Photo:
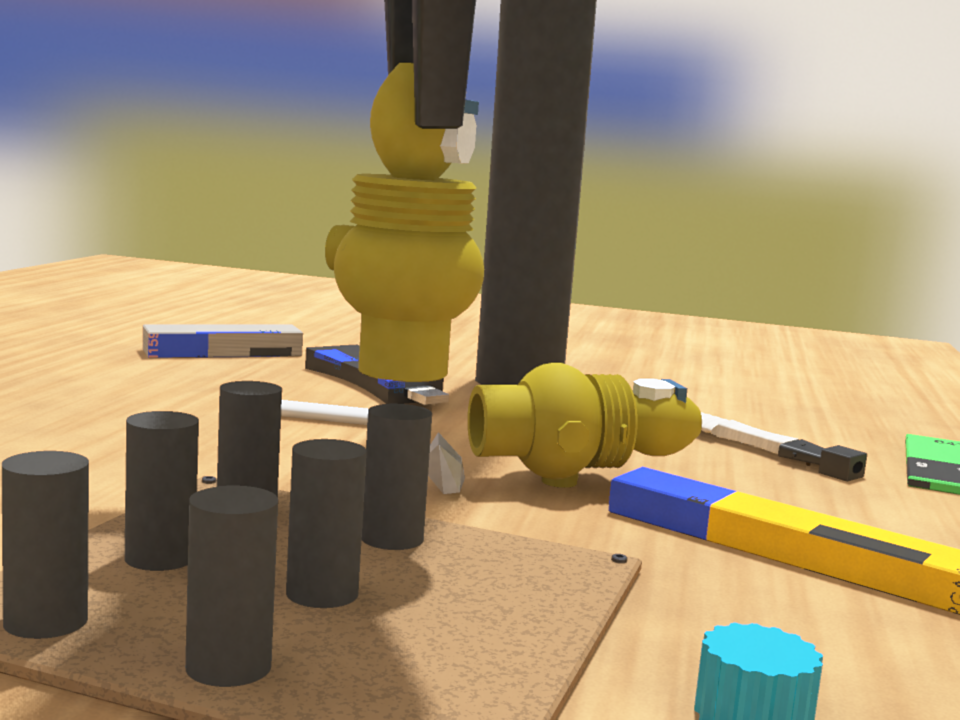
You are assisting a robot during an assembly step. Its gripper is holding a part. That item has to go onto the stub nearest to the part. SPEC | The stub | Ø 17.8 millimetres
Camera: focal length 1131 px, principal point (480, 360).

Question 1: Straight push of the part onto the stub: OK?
Yes. It's lined up and straight, so slide it straight on.
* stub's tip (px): (400, 411)
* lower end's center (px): (403, 371)
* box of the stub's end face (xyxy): [367, 403, 432, 420]
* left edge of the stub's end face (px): (367, 409)
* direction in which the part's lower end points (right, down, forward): [-0.07, 0.98, 0.20]
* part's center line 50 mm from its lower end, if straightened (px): (414, 187)
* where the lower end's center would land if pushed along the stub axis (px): (400, 411)
